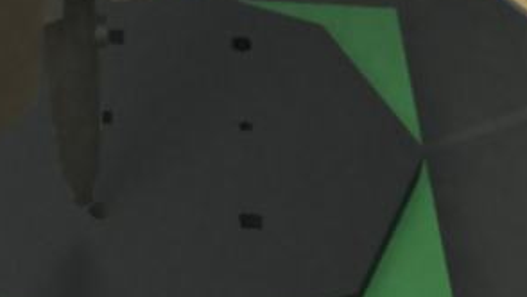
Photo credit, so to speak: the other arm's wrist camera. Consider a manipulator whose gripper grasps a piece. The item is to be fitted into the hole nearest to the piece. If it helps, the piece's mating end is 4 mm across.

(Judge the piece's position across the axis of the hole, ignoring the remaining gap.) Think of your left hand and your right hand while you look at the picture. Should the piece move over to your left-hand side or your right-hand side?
It should move over to the right-hand side.
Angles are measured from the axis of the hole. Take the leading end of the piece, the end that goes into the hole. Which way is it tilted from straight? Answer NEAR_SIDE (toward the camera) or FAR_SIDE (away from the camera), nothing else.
FAR_SIDE
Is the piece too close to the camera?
Yes.
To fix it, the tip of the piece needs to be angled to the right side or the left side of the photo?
It needs to be angled to the left side.
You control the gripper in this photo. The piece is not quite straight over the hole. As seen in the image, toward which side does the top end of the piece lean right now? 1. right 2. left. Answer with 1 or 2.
2
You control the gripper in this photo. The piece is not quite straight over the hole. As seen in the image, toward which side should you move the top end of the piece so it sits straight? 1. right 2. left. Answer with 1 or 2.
1
